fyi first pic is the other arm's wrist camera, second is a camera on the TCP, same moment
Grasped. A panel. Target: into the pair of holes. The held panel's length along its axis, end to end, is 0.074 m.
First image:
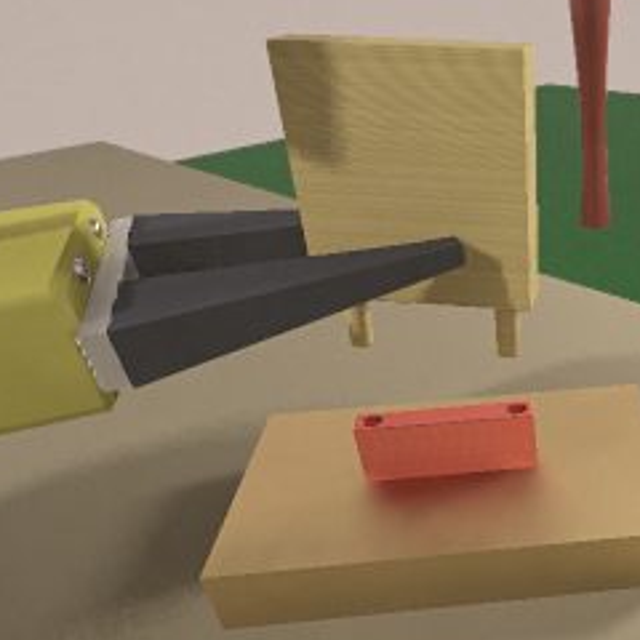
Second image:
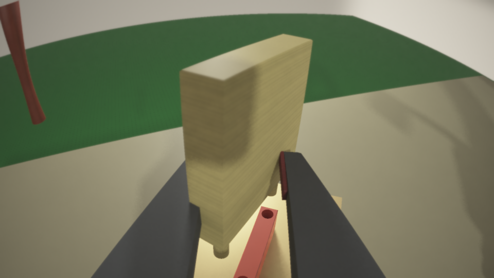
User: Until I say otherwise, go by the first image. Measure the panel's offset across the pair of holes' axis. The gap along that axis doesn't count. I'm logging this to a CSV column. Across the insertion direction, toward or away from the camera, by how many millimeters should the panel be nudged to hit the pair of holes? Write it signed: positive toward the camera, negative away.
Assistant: 4.8
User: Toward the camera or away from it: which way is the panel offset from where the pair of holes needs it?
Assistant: Away
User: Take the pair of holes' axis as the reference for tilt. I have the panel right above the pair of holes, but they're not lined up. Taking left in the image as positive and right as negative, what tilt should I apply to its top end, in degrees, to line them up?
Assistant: 3.2°
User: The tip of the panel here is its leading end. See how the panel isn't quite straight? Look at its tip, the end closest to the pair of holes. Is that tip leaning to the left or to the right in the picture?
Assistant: Left
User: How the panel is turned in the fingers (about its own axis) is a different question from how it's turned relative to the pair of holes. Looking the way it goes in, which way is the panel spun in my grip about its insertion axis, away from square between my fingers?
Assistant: Clockwise
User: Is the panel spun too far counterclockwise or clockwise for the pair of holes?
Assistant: Clockwise
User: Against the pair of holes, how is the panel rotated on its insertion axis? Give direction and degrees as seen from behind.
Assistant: Clockwise 13.1°
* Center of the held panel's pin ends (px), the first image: x=434, y=349
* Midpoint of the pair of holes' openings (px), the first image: x=444, y=414
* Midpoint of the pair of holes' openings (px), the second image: x=256, y=245
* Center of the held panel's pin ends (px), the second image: x=248, y=220
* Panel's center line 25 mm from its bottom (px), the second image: x=252, y=177
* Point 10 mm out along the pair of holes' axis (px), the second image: x=257, y=233
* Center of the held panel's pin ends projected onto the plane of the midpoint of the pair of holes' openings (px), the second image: x=246, y=243
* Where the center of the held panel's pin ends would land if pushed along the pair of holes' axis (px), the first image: x=444, y=407
